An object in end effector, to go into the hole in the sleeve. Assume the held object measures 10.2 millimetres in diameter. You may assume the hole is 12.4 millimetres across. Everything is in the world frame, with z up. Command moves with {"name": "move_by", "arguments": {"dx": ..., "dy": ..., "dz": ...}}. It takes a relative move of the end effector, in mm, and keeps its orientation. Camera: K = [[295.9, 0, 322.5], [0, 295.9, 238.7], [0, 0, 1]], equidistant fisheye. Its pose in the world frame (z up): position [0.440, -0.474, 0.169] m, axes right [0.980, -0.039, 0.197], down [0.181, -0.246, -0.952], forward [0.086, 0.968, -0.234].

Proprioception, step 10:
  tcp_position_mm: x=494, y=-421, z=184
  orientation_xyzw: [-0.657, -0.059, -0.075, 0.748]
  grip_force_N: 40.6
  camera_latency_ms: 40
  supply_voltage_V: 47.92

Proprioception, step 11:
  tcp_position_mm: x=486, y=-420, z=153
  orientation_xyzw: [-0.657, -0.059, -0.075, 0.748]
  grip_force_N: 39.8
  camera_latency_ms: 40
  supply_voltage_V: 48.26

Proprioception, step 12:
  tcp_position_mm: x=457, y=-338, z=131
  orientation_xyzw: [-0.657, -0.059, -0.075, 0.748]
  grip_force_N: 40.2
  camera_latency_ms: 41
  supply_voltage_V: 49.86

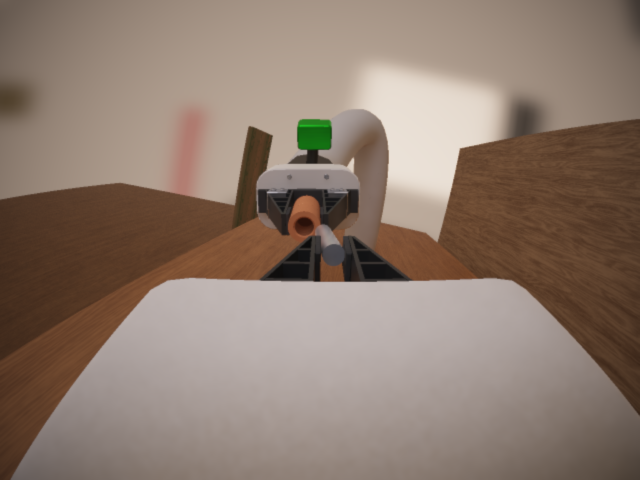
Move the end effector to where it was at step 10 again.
{"name": "move_by", "arguments": {"dx": 37, "dy": -83, "dz": 53}}
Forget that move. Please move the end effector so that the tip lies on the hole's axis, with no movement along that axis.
{"name": "move_by", "arguments": {"dx": -12, "dy": 0, "dz": 0}}
